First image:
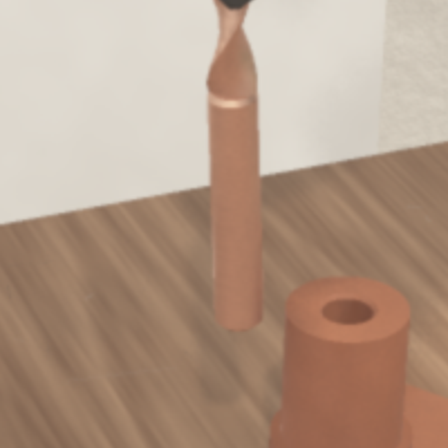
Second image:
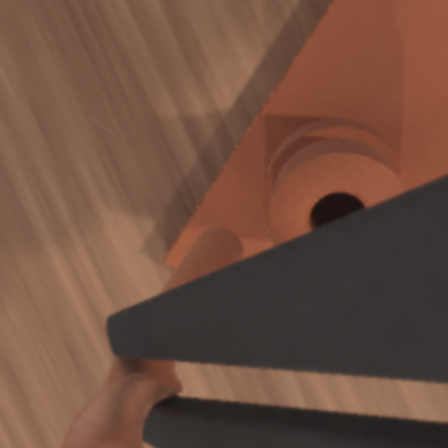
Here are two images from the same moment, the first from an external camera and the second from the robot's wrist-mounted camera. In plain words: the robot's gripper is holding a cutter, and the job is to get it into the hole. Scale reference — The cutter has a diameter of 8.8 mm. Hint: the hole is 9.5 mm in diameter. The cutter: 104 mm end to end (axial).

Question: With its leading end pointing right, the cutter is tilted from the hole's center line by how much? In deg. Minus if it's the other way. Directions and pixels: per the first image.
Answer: 3
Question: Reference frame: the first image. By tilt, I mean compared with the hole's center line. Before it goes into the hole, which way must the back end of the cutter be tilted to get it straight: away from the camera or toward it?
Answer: The back end must be tilted 2° away from the camera.
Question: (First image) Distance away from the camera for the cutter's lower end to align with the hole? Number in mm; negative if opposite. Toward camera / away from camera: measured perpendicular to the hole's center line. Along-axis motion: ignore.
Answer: 5.9
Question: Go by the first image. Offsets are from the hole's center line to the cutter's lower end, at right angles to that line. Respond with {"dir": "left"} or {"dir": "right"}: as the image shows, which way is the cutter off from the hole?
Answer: {"dir": "left"}
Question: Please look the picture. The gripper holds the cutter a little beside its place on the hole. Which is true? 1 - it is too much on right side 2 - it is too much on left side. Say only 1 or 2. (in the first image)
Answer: 2
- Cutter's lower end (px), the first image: (239, 320)
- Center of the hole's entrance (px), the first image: (347, 308)
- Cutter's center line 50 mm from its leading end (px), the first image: (231, 75)
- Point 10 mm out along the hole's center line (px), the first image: (350, 261)
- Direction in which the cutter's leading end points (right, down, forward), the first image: [-0.01, 0.89, 0.46]
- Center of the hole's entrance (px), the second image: (338, 220)
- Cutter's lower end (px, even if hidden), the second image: (218, 251)
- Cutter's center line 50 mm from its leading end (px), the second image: (172, 333)
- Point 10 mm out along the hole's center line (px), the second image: (340, 230)
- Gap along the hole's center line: 0.4 mm
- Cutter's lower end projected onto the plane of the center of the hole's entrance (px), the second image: (218, 250)
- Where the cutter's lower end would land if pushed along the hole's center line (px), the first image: (239, 321)
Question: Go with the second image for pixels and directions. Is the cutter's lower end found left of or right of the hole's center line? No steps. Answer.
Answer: Left
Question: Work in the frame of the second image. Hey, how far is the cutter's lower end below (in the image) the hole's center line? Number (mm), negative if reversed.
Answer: 6.5
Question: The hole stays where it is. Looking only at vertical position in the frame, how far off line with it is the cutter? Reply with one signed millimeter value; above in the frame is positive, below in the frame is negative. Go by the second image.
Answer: -6.5 mm
